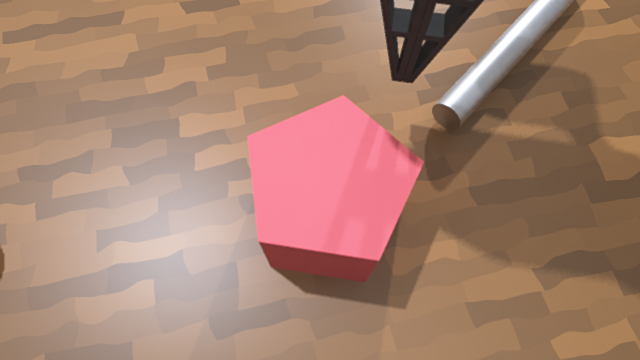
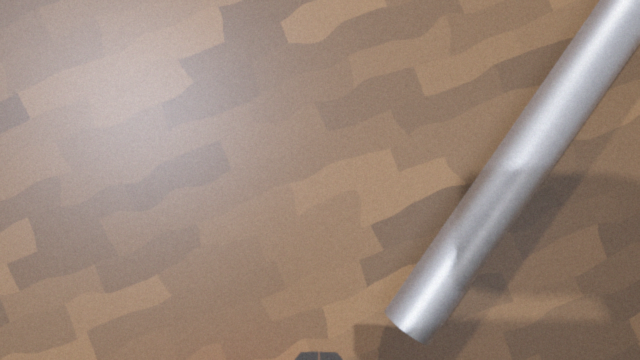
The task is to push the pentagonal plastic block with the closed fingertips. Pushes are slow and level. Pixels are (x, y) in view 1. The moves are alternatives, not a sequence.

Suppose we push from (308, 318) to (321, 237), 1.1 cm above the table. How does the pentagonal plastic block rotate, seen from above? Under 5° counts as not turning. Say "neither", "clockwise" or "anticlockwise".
neither

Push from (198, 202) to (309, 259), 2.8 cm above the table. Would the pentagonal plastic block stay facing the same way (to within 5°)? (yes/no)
no

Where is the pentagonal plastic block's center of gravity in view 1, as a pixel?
(328, 196)

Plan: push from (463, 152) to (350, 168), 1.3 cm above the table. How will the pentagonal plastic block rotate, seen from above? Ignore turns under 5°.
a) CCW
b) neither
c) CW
a

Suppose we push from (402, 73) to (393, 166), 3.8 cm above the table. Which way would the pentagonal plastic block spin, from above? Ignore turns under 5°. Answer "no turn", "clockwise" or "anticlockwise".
clockwise

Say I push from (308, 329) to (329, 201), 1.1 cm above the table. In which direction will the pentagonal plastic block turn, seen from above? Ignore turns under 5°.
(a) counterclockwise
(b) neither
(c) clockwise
b

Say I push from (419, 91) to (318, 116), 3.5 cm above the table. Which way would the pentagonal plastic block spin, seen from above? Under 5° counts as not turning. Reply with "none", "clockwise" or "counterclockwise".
counterclockwise

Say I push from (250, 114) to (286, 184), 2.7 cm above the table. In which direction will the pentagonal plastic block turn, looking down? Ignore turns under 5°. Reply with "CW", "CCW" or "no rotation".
CCW
